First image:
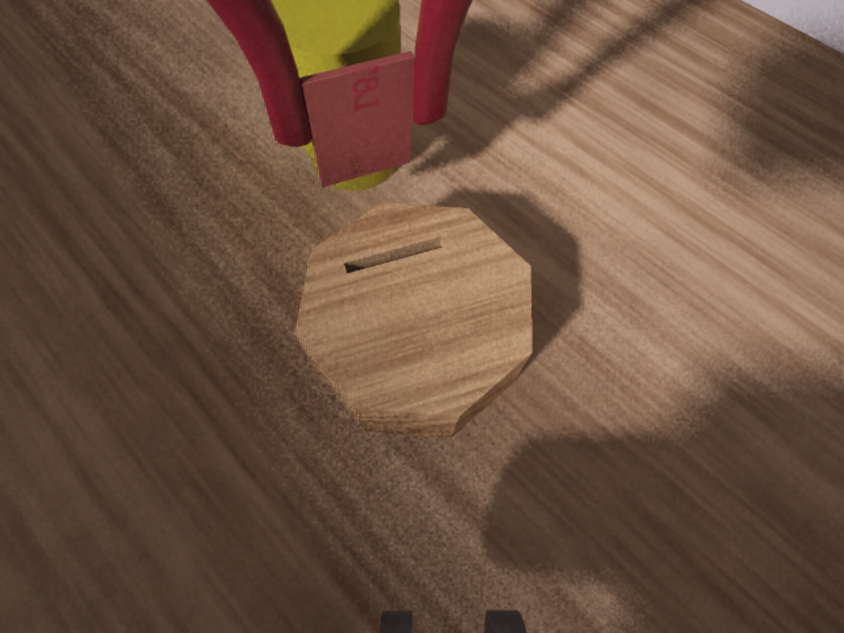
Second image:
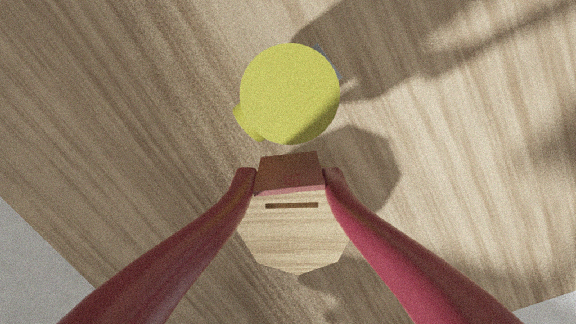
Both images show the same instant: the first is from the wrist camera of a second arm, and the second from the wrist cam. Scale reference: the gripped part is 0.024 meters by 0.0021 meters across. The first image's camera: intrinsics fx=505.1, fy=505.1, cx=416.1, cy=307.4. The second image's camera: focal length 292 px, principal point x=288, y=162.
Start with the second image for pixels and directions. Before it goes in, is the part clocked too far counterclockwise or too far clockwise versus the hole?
counterclockwise
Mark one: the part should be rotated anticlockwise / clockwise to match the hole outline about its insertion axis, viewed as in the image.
clockwise
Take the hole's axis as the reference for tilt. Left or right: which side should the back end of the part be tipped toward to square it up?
Left
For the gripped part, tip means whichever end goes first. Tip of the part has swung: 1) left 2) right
1
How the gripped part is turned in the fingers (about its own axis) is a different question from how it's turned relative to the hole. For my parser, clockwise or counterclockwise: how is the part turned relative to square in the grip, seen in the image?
counterclockwise
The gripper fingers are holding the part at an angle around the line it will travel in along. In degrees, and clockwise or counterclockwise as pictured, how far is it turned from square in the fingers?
6.8 degrees, counterclockwise
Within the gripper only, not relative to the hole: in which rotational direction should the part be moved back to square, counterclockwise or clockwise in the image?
Clockwise
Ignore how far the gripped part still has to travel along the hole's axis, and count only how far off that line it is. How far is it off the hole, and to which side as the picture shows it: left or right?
2.5 mm to the left
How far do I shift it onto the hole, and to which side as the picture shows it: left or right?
2.5 mm to the right
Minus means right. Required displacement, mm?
-2.5 mm
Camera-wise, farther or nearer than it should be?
Nearer
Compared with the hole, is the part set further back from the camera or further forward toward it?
Further forward
